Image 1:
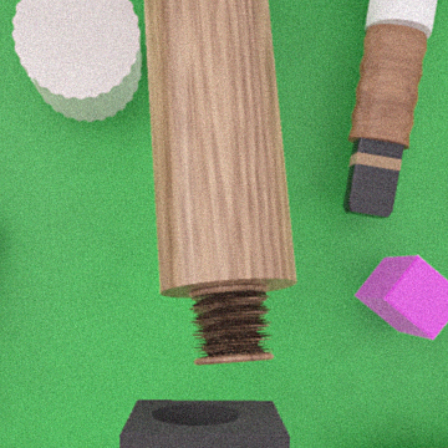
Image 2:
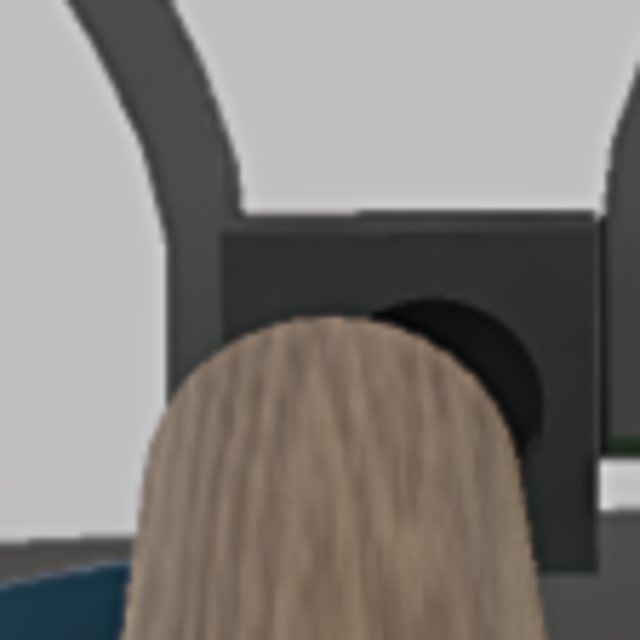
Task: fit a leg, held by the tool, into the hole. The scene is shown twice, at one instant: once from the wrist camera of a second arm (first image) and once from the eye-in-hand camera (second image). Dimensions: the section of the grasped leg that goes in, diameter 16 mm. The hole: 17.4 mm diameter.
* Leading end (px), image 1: (233, 362)
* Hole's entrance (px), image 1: (196, 414)
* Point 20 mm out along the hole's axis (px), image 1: (196, 310)
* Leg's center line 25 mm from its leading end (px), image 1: (223, 233)
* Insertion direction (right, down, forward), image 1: [-0.01, 0.99, 0.13]
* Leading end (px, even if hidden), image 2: (329, 437)
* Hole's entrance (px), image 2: (432, 408)
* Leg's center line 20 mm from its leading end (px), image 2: (331, 526)
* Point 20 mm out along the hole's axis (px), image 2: (419, 446)
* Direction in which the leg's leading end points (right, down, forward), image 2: [-0.03, -0.30, 0.95]
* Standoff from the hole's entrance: 10.0 mm
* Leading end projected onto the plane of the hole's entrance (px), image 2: (339, 418)
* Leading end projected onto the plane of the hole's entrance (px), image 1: (233, 413)
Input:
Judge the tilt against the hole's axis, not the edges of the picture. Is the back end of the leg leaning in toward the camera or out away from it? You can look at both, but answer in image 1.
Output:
away
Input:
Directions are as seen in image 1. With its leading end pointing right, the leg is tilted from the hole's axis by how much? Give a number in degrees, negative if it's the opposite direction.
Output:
5
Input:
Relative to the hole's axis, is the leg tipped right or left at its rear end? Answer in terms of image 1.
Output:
Left
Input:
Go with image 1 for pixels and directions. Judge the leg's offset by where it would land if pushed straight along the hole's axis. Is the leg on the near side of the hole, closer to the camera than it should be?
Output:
No
